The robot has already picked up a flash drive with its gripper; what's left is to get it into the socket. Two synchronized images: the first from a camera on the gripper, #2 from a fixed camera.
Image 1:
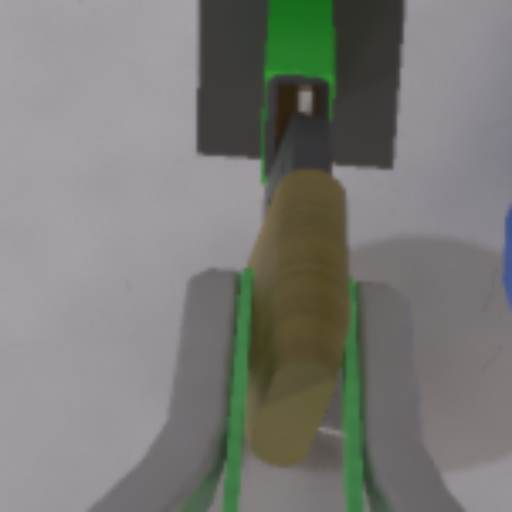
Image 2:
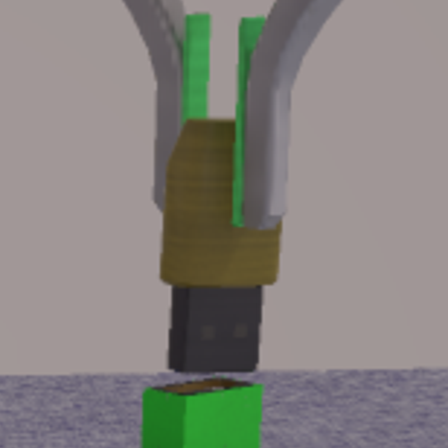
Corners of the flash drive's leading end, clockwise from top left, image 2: (165, 369), (240, 366), (258, 371), (183, 374)
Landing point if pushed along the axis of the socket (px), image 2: (211, 384)

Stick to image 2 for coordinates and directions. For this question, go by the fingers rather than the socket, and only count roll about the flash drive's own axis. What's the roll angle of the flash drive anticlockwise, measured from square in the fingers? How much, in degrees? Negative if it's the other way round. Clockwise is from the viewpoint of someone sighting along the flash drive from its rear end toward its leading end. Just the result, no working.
-15
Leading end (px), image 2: (212, 370)
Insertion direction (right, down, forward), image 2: [-0.01, 0.97, 0.24]
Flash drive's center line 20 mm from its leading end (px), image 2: (222, 224)

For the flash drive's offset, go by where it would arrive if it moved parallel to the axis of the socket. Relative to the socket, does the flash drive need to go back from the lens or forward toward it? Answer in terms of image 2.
Forward toward the lens, 1.4 mm.
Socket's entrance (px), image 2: (203, 386)
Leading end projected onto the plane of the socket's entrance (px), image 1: (297, 144)
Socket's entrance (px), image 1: (296, 131)
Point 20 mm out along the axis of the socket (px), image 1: (293, 256)
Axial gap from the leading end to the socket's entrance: 2.0 mm
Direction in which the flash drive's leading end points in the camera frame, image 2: [-0.03, 0.98, 0.22]

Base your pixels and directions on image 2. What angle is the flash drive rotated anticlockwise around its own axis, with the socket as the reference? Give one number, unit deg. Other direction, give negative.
-15
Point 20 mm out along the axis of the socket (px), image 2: (210, 240)
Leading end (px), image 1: (297, 155)

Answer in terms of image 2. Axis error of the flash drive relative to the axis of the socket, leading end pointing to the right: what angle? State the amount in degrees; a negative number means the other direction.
-1
